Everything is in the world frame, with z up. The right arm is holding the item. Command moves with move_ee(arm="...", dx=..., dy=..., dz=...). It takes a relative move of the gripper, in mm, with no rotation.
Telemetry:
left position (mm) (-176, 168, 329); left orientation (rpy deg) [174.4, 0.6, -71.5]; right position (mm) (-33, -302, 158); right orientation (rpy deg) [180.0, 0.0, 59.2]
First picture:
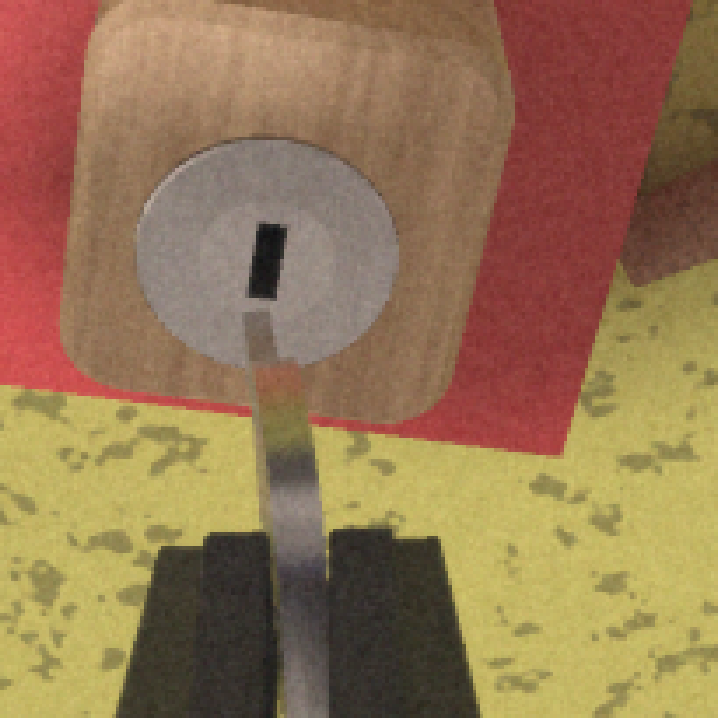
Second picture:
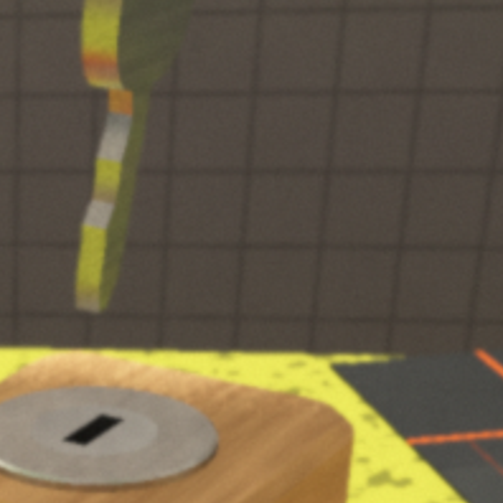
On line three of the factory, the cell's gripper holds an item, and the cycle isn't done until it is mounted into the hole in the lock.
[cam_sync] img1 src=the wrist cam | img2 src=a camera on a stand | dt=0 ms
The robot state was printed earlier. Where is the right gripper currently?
(-33, -302, 158)

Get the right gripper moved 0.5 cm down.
move_ee(arm="right", dx=0, dy=0, dz=-5)
